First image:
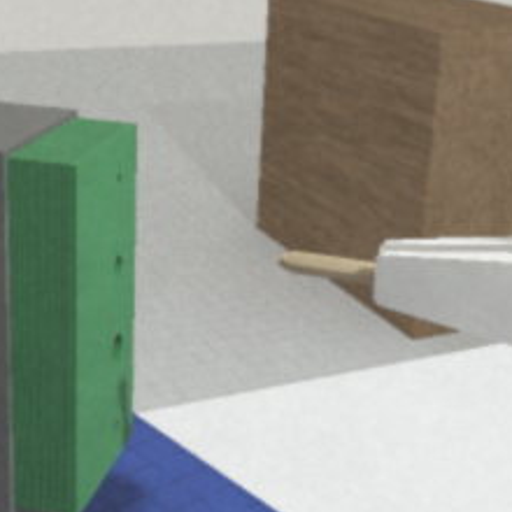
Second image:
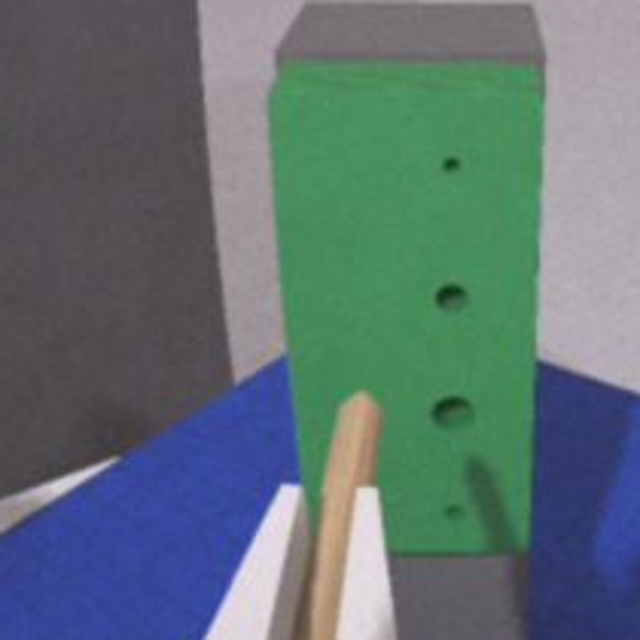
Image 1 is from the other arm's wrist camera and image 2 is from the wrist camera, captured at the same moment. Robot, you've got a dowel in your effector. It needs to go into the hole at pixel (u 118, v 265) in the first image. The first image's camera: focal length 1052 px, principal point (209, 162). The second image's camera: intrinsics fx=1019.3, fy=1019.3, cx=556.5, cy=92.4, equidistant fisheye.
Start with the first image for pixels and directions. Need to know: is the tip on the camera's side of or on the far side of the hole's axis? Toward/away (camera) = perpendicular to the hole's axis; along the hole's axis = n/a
Camera's side

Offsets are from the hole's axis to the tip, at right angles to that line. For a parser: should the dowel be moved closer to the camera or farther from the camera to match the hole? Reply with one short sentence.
It should be moved farther from the camera.

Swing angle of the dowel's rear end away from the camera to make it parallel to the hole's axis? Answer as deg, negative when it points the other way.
1.9
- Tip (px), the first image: (279, 260)
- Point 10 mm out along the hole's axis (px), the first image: (150, 270)
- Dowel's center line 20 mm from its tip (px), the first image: (353, 271)
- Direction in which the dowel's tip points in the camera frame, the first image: [-0.95, -0.12, 0.28]
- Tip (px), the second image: (363, 400)
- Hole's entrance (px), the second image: (452, 299)
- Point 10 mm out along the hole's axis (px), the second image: (451, 327)
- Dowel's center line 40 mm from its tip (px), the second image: (324, 617)
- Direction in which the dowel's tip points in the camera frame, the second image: [-0.05, -0.32, 0.95]
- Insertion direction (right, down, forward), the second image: [-0.09, -0.32, 0.94]
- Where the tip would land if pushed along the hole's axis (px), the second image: (385, 235)
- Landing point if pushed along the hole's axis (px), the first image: (104, 237)
